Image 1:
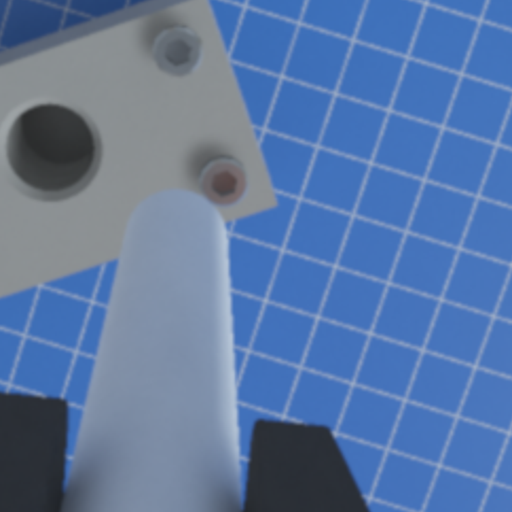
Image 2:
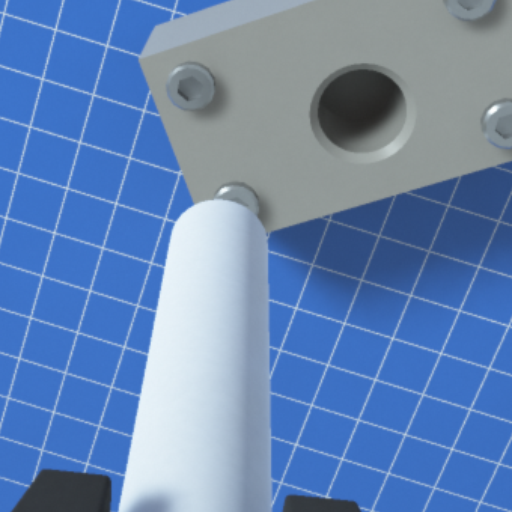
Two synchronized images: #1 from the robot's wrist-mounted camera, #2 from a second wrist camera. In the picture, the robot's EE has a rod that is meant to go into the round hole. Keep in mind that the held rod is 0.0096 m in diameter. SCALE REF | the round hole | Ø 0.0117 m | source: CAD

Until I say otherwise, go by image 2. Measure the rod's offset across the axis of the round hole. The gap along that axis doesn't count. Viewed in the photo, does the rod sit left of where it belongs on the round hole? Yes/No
Yes
